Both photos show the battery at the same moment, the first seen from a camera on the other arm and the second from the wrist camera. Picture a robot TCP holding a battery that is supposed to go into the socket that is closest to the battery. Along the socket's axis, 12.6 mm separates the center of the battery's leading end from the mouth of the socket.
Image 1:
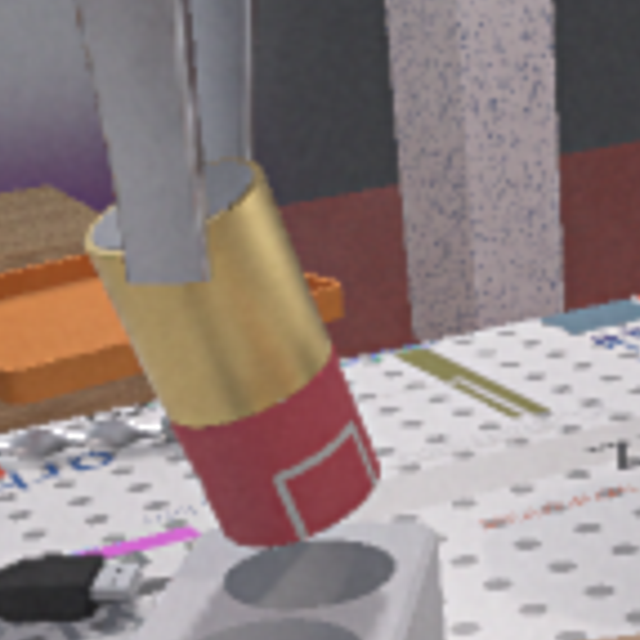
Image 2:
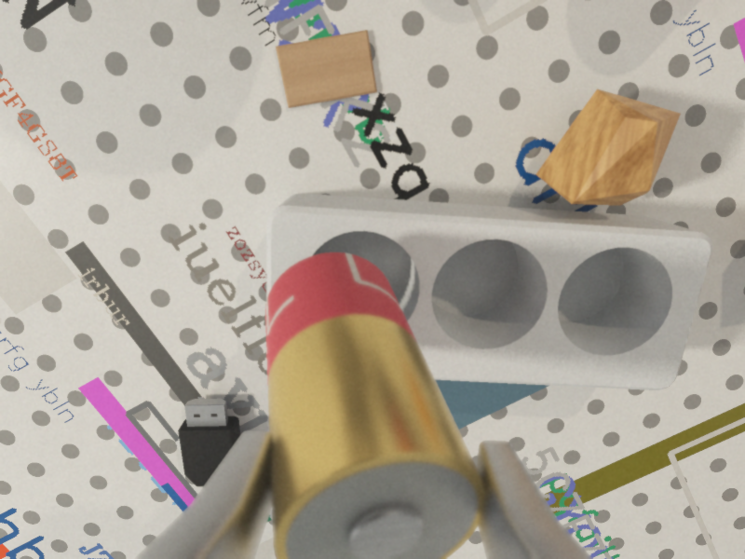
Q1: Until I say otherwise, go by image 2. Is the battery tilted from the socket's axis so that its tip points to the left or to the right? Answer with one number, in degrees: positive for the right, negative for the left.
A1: -13
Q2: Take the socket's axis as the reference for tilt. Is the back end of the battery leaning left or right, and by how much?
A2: Right, 13°
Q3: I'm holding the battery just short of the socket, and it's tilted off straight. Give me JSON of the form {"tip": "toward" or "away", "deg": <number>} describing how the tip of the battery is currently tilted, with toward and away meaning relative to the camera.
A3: {"tip": "toward", "deg": 12}
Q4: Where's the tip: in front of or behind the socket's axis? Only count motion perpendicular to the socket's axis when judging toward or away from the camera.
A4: behind
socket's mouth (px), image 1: [309, 573]
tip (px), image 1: [300, 496]
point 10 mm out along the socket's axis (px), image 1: [303, 524]
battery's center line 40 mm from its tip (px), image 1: [219, 313]
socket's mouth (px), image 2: [361, 288]
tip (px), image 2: [330, 308]
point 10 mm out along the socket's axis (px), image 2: [360, 300]
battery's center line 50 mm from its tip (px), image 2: [370, 469]
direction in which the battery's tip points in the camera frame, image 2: [-0.22, -0.50, 0.84]
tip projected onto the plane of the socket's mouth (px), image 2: [333, 293]
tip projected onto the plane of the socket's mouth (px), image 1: [308, 557]
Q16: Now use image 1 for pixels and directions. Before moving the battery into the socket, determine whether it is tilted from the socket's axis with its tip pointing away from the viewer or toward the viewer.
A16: away
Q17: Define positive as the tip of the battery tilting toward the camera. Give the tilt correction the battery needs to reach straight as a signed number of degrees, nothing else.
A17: 9
